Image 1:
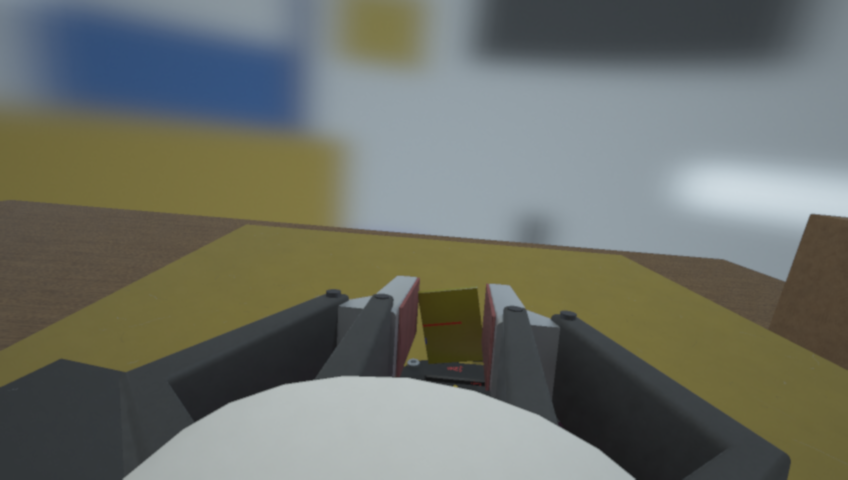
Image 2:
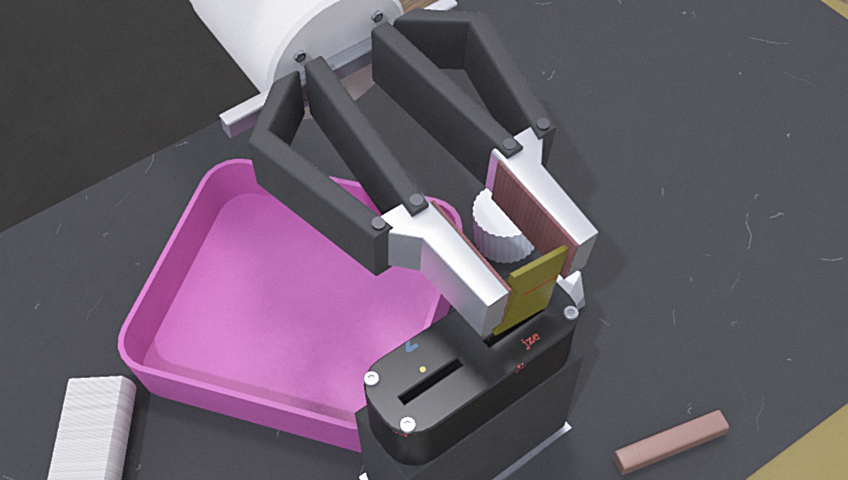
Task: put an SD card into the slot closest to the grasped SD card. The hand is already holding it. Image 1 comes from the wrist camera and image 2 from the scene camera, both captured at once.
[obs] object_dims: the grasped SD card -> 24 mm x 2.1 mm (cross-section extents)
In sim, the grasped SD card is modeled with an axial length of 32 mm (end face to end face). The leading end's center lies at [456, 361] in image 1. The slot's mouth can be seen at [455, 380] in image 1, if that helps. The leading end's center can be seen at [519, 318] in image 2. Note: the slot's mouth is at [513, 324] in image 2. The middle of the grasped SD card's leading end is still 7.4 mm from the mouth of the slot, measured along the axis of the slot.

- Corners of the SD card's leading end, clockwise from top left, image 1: [428, 361], [485, 358], [485, 360], [428, 364]
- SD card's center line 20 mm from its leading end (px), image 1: [450, 317]
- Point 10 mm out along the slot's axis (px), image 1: [456, 359]
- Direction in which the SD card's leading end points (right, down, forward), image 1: [0.14, 0.97, 0.22]
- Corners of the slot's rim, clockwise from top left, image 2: [483, 339], [537, 303], [543, 309], [489, 346]
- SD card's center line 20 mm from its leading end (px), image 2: [532, 283]
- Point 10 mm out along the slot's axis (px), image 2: [515, 310]
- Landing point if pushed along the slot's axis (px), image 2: [518, 329]
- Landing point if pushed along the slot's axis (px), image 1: [456, 377]
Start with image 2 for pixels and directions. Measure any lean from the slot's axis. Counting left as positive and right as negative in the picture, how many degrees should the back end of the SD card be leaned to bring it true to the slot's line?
7.1°
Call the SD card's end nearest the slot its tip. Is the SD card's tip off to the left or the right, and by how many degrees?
The left, 7.1°
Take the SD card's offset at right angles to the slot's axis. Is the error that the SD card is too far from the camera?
No
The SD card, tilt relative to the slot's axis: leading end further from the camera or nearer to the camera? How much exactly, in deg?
7.0° nearer
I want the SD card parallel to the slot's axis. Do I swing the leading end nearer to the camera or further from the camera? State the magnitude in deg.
7.0° further
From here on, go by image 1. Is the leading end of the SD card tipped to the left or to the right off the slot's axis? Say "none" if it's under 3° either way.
Right
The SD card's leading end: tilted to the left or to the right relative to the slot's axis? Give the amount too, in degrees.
9.9° right
